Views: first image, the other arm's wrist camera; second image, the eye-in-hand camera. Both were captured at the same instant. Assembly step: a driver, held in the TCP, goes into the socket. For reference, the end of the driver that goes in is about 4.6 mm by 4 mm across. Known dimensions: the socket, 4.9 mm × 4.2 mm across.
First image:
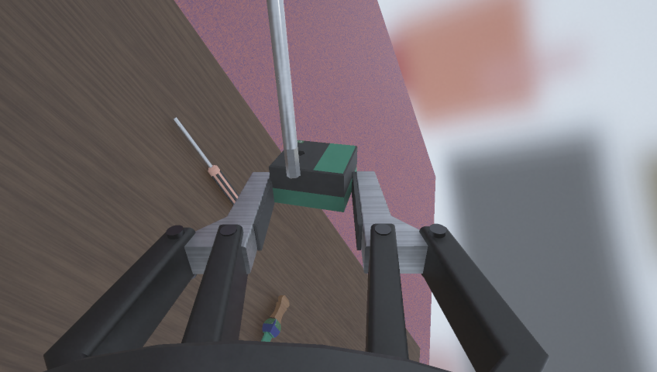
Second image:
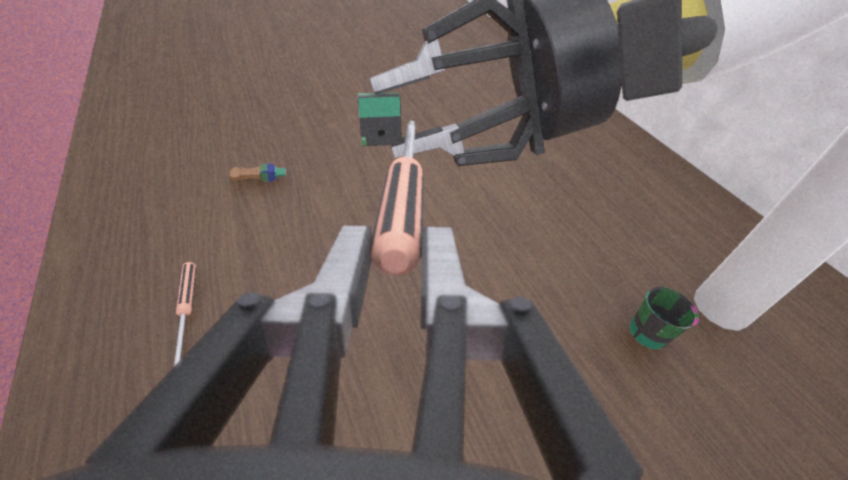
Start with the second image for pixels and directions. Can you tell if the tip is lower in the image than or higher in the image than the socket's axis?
Higher

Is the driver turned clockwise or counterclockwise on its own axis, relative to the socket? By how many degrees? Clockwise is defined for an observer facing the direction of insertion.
Hard to tell from this view: somewhere between 11° counterclockwise and 42° counterclockwise. A closer look or another angle would help.

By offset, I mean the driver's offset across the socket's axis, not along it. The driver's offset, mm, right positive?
17.8 mm

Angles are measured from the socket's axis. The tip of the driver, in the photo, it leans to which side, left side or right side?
right

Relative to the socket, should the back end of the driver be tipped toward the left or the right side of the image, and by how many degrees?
Toward the right side, 8 degrees

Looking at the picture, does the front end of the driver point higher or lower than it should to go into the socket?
higher

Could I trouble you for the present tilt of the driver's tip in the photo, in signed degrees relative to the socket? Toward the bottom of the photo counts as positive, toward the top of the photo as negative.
-5°
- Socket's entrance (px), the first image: (298, 153)
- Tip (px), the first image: (293, 176)
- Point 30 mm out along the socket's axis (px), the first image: (292, 72)
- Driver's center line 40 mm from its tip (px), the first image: (279, 46)
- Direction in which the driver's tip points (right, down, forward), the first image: [0.06, 0.92, 0.39]
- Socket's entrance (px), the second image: (381, 133)
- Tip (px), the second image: (411, 124)
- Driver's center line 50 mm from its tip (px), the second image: (408, 151)
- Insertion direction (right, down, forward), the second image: [-0.14, -0.43, 0.89]
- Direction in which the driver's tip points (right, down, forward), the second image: [0.01, -0.51, 0.86]
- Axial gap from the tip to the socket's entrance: 0.5 mm
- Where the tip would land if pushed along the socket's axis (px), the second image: (411, 123)
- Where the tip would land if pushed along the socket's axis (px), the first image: (293, 177)

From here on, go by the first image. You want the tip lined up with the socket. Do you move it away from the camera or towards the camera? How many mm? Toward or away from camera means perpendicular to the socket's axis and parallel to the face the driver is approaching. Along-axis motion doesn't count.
Away, 18.3 mm

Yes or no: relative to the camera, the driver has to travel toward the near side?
No
